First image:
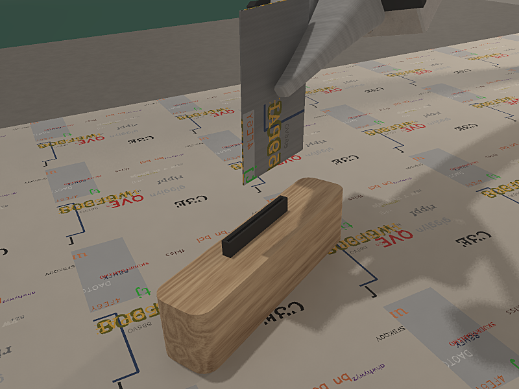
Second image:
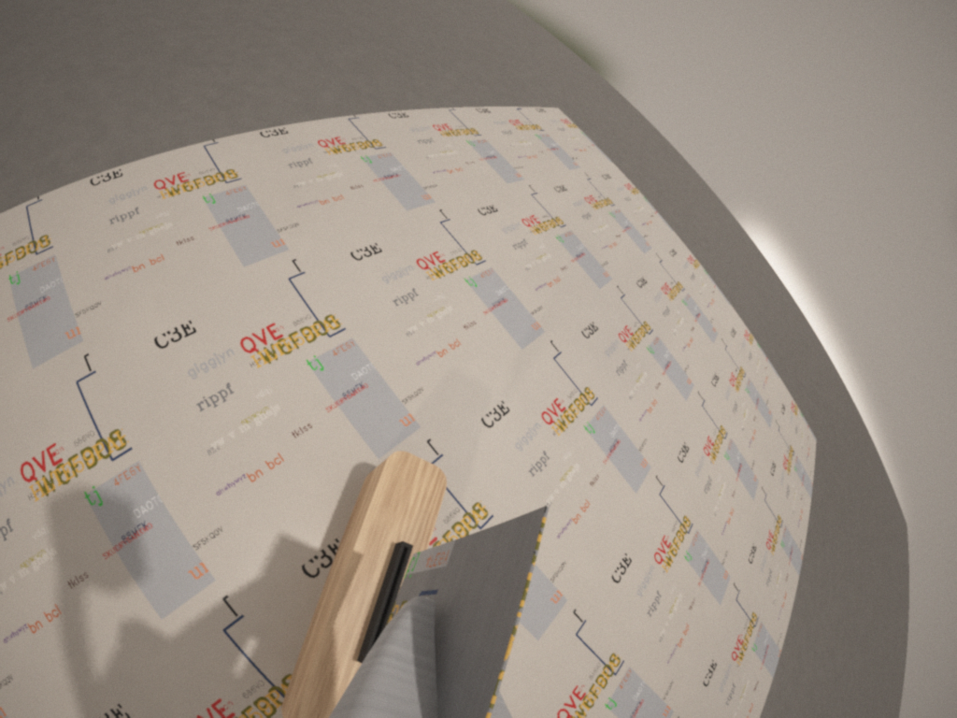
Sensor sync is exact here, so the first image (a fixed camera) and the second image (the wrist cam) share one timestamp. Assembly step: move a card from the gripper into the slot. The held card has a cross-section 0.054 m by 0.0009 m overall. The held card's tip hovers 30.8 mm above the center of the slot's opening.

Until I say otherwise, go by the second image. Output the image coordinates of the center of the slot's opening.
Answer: (388,603)
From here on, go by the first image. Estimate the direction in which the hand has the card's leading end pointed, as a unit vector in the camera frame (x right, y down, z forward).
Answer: [0.00, 0.86, 0.51]
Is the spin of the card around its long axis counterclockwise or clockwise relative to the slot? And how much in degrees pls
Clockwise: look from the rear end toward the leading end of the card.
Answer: Clockwise, 3.3 degrees
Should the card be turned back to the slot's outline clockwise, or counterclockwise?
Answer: counterclockwise
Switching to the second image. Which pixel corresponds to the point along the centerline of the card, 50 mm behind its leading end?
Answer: (443,624)
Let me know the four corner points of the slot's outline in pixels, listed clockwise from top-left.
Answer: (404,547), (408,548), (372,661), (368,660)
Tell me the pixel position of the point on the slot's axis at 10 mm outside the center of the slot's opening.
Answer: (396,604)
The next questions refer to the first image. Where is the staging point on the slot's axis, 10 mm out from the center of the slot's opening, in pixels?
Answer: (255,202)
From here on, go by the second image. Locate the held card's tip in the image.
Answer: (389,619)
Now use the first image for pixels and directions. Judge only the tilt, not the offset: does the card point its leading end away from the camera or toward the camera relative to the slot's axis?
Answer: Away
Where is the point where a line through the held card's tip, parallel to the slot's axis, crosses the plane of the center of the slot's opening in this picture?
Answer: (275,214)
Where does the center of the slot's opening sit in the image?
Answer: (256,217)
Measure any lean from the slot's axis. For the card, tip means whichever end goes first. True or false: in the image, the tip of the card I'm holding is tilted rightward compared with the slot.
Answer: False
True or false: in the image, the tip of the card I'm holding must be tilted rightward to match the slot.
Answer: True
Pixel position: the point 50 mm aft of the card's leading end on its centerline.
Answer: (276,77)
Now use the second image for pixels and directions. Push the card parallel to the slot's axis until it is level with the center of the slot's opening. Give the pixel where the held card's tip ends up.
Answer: (366,615)
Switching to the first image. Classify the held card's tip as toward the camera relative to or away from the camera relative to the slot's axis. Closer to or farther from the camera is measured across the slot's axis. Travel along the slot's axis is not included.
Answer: Away
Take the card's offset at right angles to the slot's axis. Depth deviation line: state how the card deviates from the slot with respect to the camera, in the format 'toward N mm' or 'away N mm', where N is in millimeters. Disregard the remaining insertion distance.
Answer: away 2.5 mm
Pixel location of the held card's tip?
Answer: (274,166)
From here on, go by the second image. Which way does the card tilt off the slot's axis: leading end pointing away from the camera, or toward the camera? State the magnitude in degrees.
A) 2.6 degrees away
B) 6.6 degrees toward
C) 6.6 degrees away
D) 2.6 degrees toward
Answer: A
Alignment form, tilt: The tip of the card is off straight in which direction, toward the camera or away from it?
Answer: The tip is off straight by 2.6° away from the camera.
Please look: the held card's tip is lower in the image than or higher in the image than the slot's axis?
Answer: Lower
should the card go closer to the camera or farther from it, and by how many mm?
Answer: farther from the camera, 9.5 mm
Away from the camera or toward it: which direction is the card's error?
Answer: Toward the camera.
